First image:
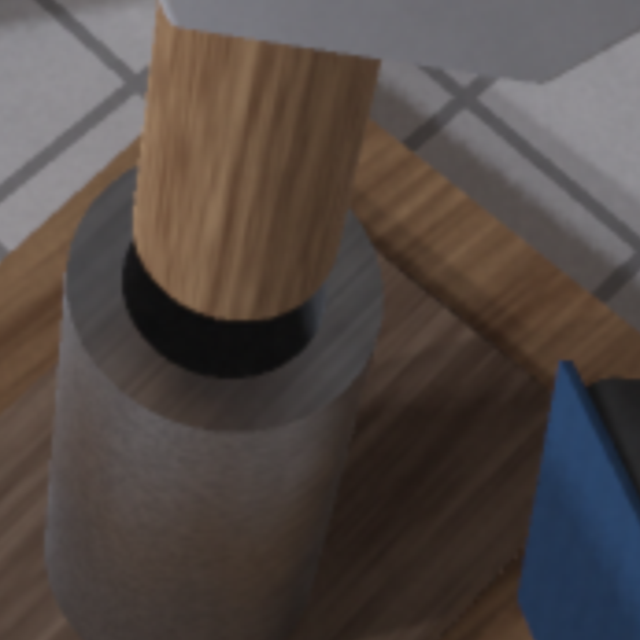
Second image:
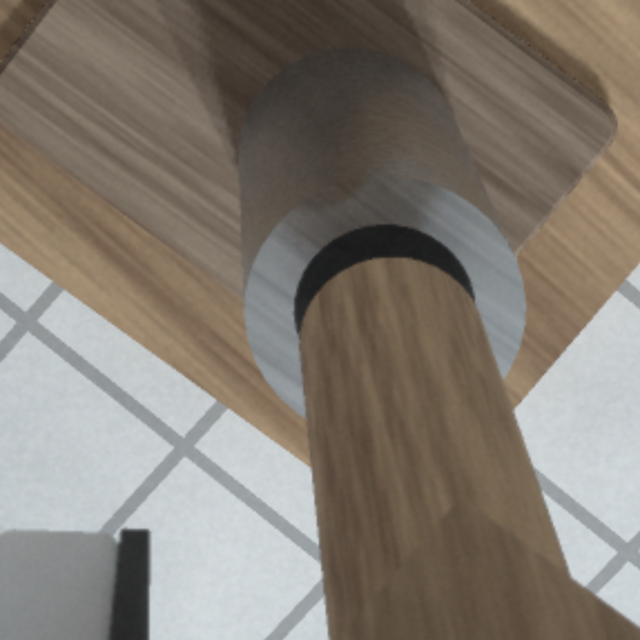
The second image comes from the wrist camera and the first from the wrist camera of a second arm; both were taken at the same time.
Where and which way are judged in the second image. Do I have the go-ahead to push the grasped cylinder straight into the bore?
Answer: Yes. It's lined up and straight, so push it straight in.
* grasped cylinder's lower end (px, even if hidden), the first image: (233,240)
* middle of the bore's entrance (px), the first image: (224,284)
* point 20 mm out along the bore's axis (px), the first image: (249,137)
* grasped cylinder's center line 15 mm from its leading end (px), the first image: (253,126)
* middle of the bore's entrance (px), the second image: (384,310)
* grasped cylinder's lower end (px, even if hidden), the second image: (390,336)
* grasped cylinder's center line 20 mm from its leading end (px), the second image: (413,440)
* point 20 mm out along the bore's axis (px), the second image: (406,407)
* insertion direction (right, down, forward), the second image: [0.07, -0.20, 0.98]
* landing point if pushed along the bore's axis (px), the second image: (383,309)
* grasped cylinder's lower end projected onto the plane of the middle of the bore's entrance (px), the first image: (226,284)
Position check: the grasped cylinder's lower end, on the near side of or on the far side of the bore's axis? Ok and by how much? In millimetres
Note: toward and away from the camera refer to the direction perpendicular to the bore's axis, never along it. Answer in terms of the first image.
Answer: 0.1 mm to the far side
